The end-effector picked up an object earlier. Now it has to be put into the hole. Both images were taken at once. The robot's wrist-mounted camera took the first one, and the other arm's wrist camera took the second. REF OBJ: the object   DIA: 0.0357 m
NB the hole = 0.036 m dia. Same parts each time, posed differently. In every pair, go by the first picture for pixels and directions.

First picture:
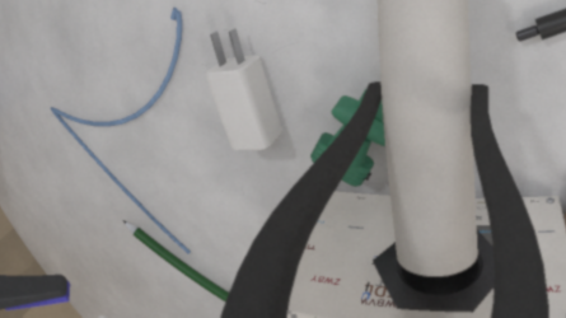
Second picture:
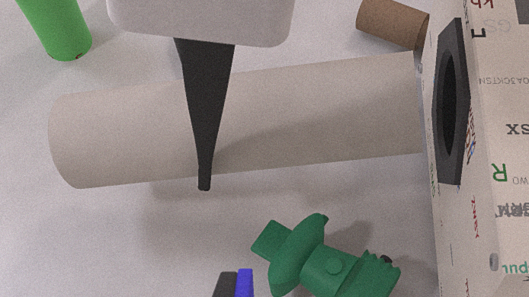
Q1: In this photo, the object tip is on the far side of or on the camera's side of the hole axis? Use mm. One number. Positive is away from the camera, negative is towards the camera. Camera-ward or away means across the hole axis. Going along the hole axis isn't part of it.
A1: -2.6
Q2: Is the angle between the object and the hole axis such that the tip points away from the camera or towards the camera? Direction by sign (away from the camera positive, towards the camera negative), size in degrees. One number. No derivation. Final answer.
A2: -10
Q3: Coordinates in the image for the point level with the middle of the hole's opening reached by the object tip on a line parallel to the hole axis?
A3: [438, 268]

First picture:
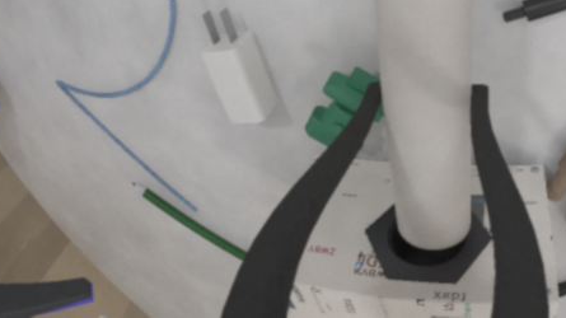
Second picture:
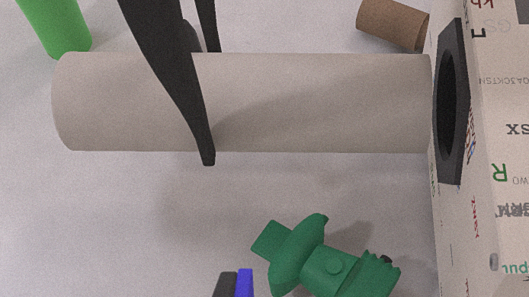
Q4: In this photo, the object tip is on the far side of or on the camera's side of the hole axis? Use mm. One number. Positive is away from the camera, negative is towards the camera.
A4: 3.2
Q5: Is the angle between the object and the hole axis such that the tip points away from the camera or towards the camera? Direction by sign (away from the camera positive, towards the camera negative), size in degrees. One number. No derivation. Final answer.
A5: -1
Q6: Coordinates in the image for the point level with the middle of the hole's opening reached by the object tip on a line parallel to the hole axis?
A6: [434, 229]

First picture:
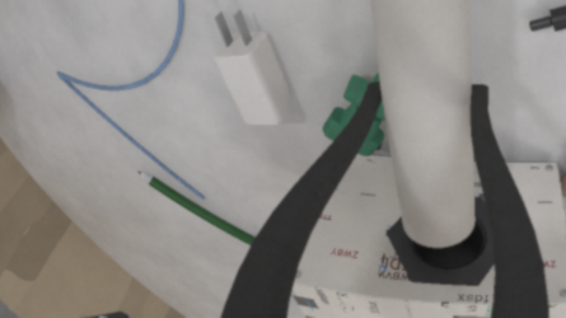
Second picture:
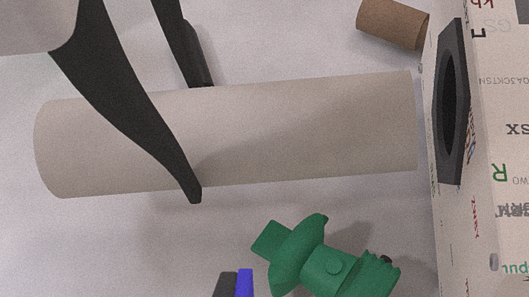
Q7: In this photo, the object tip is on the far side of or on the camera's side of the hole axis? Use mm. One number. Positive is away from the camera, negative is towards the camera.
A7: 3.1
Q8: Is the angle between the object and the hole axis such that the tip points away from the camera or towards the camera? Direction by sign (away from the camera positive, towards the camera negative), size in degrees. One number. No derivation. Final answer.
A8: -5
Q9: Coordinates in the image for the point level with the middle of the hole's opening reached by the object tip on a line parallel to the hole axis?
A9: [439, 232]

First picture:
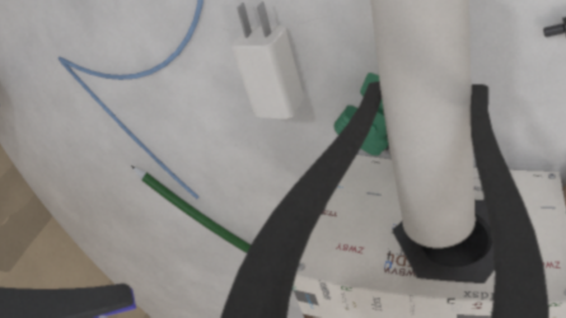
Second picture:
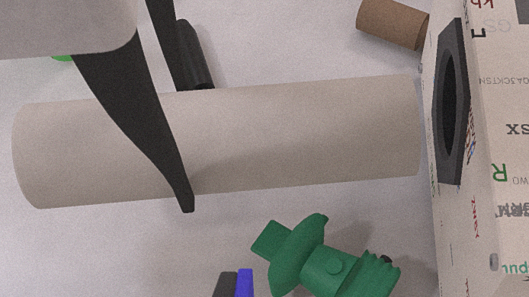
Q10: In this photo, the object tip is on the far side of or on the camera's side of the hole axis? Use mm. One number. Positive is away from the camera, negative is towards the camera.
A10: -0.1
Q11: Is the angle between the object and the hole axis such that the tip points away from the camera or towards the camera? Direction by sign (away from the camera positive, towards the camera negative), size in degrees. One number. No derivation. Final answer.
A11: -1
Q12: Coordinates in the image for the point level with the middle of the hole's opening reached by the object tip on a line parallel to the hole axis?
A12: [438, 234]

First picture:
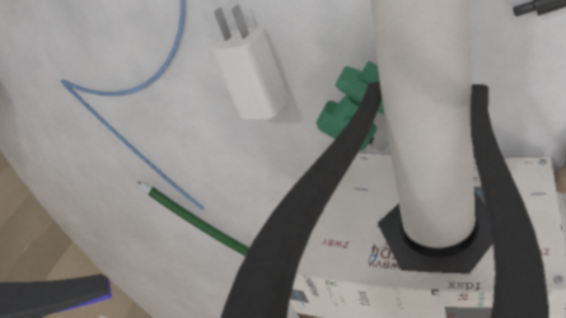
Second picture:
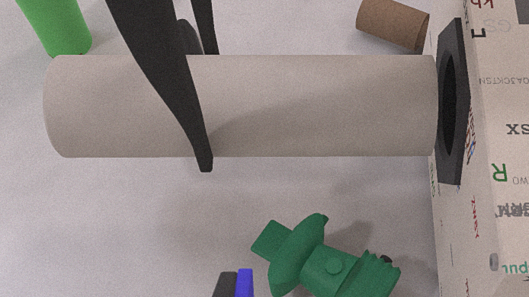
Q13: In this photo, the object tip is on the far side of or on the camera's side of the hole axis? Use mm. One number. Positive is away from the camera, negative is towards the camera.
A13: 0.0
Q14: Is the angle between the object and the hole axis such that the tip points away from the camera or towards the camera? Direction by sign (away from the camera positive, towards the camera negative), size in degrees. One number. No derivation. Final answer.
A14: 0
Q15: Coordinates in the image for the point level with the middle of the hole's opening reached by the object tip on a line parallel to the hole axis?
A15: [439, 226]
